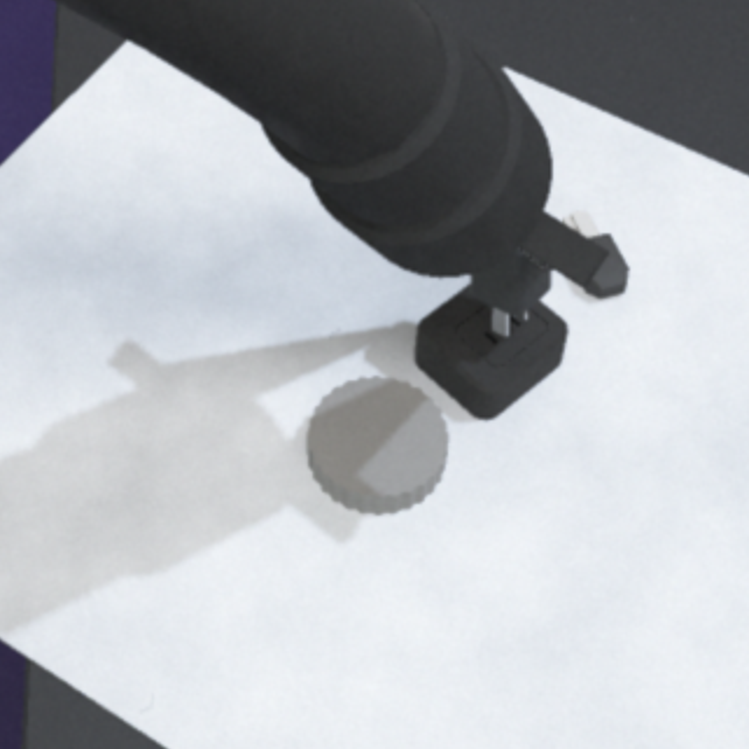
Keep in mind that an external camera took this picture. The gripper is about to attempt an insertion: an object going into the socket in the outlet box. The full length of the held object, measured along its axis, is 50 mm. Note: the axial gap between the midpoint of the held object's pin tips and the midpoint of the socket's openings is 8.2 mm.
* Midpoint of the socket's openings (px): [502, 328]
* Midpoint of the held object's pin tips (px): [510, 324]
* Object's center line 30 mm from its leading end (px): [511, 264]
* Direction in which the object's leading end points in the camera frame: [0.06, 0.79, 0.61]
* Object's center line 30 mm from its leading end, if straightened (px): [518, 277]
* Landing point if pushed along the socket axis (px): [508, 336]
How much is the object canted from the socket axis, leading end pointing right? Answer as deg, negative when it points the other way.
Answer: 6
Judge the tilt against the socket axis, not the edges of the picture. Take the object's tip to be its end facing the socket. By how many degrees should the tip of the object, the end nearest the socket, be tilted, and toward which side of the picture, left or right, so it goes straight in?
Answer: 6° to the left
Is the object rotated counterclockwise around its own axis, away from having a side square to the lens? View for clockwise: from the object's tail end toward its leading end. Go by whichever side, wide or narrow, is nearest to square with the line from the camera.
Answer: No
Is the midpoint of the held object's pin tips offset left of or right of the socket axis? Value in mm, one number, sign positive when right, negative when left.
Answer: 3
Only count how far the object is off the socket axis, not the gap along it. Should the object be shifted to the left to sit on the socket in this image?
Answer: Yes
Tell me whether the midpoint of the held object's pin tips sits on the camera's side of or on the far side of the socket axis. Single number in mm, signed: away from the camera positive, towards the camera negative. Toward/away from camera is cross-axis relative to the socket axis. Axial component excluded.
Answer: -3
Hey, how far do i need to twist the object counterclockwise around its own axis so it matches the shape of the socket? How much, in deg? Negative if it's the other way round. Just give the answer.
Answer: -7
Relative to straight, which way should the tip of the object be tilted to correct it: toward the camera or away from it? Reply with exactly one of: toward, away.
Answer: away
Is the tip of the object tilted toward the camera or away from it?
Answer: toward
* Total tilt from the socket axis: 13°
